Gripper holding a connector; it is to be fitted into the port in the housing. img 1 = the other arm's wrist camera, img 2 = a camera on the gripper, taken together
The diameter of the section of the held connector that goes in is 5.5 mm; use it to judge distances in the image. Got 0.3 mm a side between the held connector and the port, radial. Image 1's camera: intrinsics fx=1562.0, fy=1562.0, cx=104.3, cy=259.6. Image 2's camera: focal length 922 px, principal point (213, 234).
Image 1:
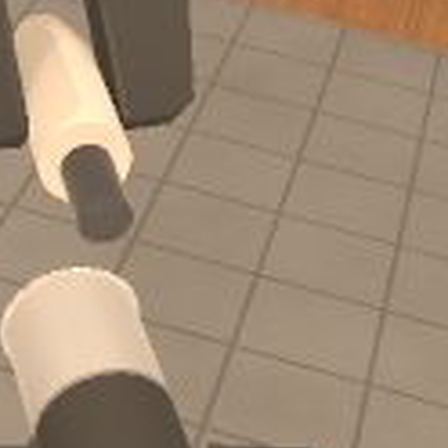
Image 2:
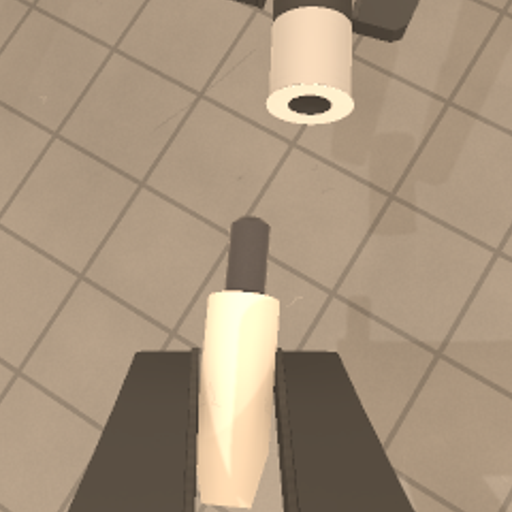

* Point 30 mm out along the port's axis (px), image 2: (303, 317)
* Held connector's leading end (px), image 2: (251, 220)
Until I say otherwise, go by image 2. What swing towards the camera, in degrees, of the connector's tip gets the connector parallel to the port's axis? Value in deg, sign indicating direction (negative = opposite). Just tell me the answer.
-2
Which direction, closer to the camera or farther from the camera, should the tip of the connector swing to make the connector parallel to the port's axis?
Farther
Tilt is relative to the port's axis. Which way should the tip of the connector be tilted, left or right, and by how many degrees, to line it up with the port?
Left, 2 degrees
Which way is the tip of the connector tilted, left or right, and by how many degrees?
Right, 2 degrees
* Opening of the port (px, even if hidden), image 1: (70, 324)
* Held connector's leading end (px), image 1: (107, 226)
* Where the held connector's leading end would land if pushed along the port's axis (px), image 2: (256, 111)
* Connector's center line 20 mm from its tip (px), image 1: (68, 116)
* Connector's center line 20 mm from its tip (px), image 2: (238, 368)
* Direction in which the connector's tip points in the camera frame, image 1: [0.20, 0.59, -0.78]
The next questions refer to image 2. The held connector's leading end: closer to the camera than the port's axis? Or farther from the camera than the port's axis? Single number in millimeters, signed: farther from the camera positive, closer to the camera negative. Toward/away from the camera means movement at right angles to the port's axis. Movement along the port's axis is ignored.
2.5
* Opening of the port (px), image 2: (309, 105)
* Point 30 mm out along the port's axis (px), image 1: (4, 130)
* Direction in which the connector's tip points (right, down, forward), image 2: [0.10, -0.95, 0.29]
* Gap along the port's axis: 16.3 mm
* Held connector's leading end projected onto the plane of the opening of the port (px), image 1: (152, 338)
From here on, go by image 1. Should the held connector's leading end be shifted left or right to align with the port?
Left
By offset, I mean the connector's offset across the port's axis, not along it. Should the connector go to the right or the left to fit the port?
It should go to the left.
